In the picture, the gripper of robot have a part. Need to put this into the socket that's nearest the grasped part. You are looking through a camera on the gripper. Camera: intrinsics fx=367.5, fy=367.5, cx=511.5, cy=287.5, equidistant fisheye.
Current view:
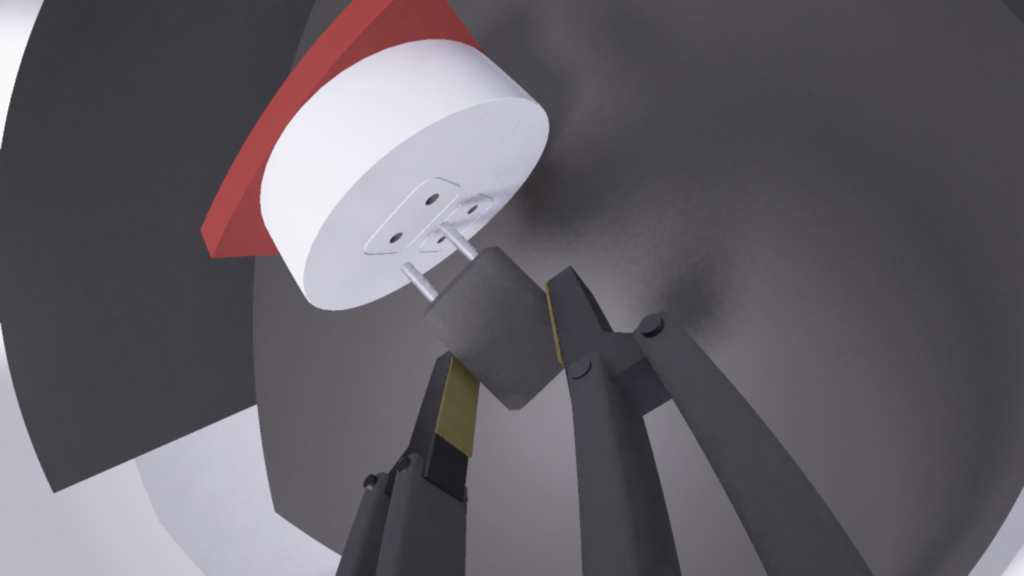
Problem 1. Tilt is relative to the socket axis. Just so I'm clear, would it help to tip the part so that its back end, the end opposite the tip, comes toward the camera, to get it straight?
No
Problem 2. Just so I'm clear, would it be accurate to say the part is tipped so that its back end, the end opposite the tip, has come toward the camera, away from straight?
Yes
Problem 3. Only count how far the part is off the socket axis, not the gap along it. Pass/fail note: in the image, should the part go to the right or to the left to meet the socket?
To the right
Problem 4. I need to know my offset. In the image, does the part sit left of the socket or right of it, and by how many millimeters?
Left of it, 2.9 mm
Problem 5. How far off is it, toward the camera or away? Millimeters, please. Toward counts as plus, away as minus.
-3.3 mm
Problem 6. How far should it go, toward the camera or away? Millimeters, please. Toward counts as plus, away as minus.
+3.3 mm
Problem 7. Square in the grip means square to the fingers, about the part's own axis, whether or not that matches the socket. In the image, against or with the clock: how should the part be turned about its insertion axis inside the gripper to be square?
against the clock
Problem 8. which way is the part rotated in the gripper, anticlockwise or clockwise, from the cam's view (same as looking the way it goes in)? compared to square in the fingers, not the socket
clockwise
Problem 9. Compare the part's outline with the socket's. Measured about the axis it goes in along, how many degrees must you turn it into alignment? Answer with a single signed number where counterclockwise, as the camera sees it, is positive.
+13 degrees
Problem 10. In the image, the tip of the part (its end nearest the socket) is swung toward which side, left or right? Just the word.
left
